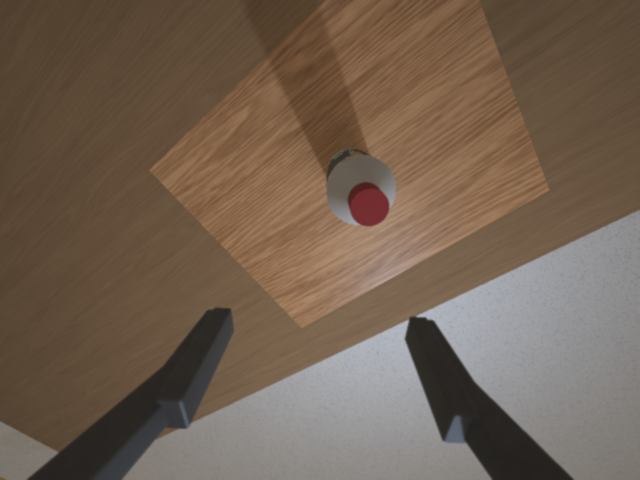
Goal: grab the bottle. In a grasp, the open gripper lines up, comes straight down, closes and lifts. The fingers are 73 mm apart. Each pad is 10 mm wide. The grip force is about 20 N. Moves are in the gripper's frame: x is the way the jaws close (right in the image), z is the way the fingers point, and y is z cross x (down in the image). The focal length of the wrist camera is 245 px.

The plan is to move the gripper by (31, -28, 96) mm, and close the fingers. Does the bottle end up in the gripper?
Yes
